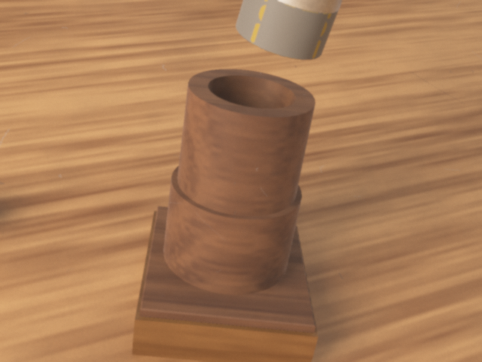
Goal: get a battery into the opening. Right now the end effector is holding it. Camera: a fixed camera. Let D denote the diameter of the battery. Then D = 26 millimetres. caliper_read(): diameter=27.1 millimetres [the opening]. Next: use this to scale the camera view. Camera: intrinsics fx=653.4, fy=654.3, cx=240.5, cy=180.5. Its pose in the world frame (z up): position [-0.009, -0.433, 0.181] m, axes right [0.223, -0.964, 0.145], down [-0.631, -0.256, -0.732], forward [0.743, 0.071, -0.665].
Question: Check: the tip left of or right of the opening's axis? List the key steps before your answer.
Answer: Tip at (278, 39), opening at (252, 91)
Gap along the axis ≈ 18.0 mm
Pushed straight in, it lands at (268, 98)
Its miss has a component of 17.4 px right
Scale that way ≈ 3.31 px/mm
Offset = 17.4 / 3.31 = 5.3 mm
Final answer: Right
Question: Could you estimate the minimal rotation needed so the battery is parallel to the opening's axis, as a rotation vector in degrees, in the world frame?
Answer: [-9, 3, 2]
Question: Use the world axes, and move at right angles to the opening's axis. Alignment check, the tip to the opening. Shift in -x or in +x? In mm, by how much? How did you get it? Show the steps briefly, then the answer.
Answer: Move right ≈ -5.3 mm, along [0.11, -0.99, 0.03]
Move away from the camera ≈ 3.8 mm, along [0.96, 0.10, -0.24]
x: -5.3 × 0.11 + 3.8 × 0.96 = 3.1 mm
Final answer: +x, 3.1 mm
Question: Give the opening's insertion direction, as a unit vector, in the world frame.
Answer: [-0.24, -0.05, -0.97]
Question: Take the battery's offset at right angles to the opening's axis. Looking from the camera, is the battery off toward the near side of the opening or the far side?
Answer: Near side
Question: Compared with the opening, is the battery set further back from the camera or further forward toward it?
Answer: Further forward
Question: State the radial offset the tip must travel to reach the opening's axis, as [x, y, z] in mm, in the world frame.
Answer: [3.1, 5.6, -1.1]
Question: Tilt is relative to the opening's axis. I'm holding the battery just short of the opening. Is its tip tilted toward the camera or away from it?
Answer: Away from the camera.
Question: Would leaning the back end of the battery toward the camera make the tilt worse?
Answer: Yes
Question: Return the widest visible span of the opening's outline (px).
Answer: 89 px
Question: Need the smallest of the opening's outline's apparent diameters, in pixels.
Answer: 30 px
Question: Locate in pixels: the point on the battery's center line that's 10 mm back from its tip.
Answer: (290, 6)
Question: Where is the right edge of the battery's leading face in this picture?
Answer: (321, 53)
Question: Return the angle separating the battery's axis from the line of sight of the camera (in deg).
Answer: 71 deg
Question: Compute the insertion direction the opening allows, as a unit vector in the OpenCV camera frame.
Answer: [-0.14, 0.87, 0.46]
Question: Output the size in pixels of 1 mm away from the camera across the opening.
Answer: 1.1
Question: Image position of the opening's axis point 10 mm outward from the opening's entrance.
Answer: (257, 59)
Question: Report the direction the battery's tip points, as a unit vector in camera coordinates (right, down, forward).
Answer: [-0.29, 0.81, 0.52]
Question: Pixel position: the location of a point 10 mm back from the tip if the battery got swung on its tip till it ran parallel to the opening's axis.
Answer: (284, 4)
